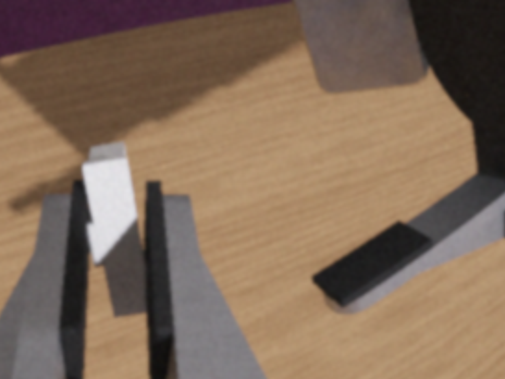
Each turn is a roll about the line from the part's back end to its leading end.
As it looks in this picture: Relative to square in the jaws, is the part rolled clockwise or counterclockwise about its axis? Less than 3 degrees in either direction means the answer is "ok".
counterclockwise
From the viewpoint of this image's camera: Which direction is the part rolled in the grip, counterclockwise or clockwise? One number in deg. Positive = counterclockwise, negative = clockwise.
10.4
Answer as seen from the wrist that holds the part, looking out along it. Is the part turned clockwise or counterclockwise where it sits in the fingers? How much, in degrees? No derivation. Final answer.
counterclockwise, 10.4 degrees
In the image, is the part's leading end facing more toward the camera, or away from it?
away
